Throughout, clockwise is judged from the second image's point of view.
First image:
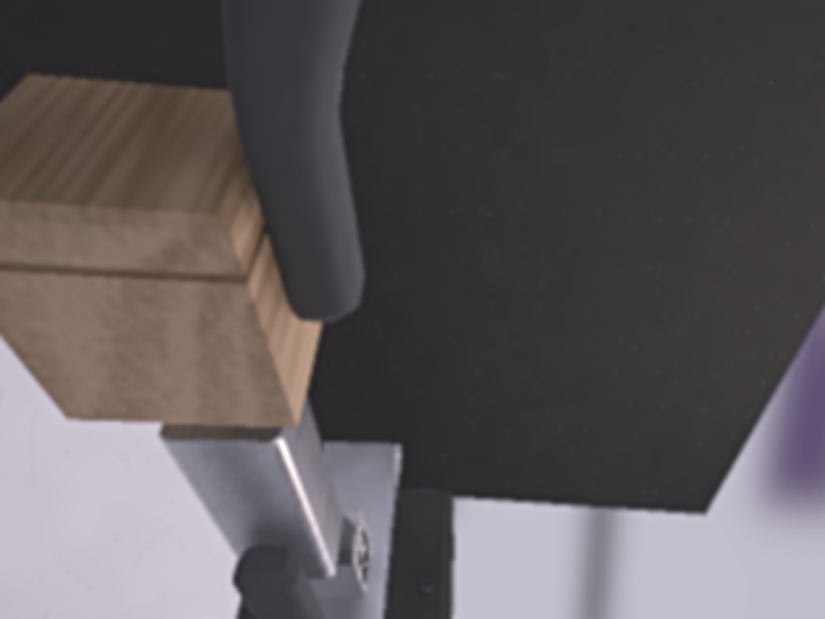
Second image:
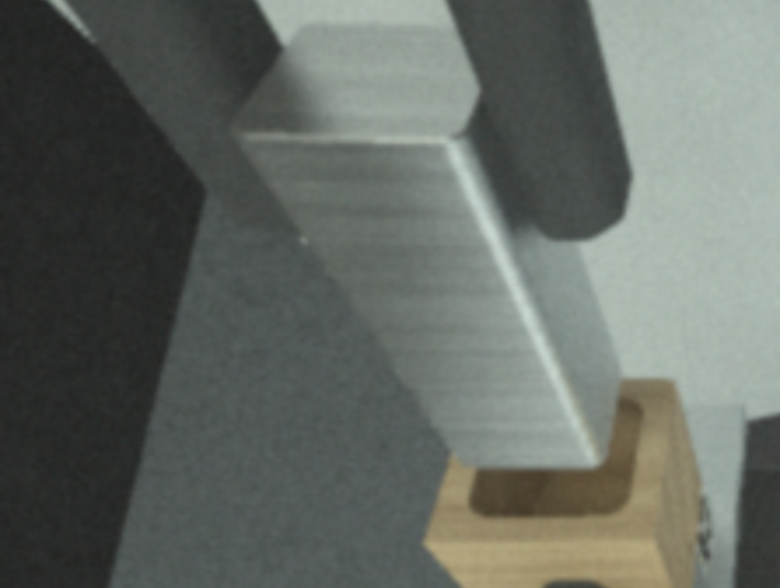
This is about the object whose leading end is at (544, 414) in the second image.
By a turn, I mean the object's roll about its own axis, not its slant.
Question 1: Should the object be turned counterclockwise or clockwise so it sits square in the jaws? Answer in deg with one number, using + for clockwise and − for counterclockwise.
0
